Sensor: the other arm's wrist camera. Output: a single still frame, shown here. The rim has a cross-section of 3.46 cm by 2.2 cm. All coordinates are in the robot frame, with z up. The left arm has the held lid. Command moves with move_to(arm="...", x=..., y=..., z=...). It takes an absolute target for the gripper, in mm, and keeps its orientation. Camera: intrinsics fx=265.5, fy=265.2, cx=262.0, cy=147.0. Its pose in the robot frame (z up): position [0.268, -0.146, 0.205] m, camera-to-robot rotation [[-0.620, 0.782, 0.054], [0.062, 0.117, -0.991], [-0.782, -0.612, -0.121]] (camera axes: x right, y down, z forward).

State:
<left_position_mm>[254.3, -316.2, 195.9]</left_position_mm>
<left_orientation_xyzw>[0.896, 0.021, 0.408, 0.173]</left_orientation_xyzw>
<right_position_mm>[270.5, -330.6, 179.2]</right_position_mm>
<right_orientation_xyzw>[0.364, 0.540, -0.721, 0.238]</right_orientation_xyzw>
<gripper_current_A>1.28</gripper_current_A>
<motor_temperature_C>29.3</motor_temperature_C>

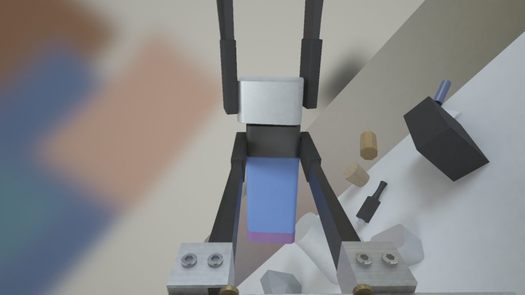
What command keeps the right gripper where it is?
move_to(arm="right", x=270.5, y=-330.6, z=179.2)
